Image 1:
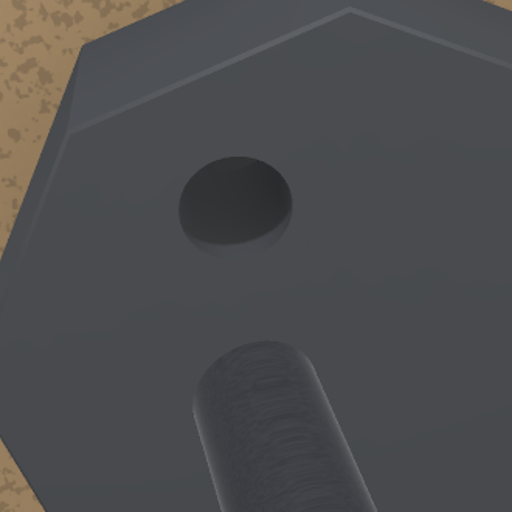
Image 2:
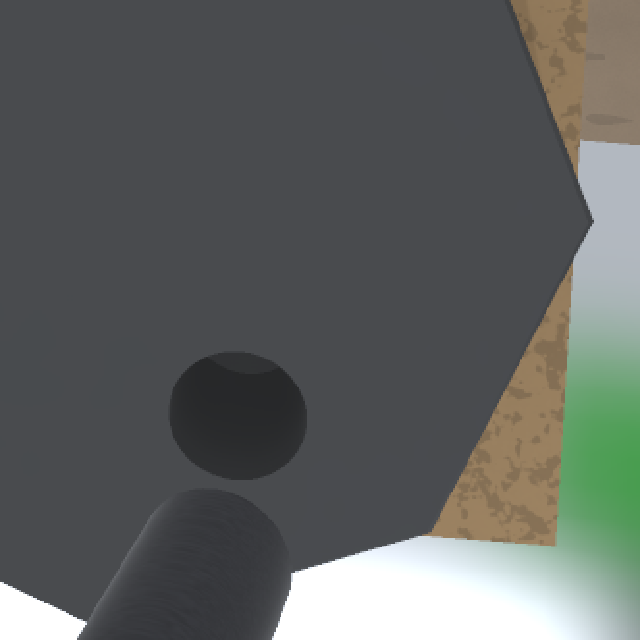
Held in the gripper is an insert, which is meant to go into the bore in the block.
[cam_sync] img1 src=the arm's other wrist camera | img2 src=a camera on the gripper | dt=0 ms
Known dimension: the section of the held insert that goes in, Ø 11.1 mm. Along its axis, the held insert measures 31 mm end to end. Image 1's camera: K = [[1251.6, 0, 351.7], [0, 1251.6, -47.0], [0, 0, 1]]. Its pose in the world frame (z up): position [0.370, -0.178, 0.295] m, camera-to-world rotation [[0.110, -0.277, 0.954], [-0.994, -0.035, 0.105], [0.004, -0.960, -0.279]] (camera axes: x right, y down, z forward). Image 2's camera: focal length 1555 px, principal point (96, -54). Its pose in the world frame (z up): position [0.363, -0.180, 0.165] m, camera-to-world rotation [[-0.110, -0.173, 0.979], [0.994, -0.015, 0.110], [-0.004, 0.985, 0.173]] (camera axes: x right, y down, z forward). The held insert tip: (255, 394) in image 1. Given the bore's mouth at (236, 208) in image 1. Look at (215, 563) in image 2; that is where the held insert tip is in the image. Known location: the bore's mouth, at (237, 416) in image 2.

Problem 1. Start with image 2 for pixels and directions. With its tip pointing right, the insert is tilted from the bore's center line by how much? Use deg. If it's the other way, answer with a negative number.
+10
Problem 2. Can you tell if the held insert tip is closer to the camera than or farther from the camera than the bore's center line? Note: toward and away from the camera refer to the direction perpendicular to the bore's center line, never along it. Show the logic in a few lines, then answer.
Image 2: tip at (215, 563), bore at (237, 416)
Image 1: tip at (255, 394), bore at (236, 208)
Let g be the gap along the axis, d the offset away from image 2's camera, and s the offset to the right in image 2
s ≈ -0.4 mm
In image 2 it looks 10.2 mm out along the axis: 0.45 g + 0.89 d = 10.2
In image 1 it looks 16.1 mm out along the axis: 0.47 g - 0.87 d - 0.15 s = 16.1
Solving: g = 28.6 mm, d = -3.0 mm
Answer: closer
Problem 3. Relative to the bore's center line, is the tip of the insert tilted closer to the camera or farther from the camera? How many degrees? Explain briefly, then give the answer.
If it were straight, the insert would be seen about 32° from end-on
It's seen about 30° from end-on
Its tail end leans 32 - 30 = 2° closer to the camera, so its tip points farther from the camera
Answer: 2 degrees farther
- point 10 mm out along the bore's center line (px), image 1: (241, 255)
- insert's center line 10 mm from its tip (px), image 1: (284, 475)
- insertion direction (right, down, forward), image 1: [-0.14, -0.28, 0.95]
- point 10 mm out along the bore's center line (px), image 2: (230, 472)
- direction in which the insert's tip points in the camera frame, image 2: [0.30, -0.10, 0.95]
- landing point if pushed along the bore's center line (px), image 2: (237, 383)
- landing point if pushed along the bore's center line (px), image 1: (237, 234)
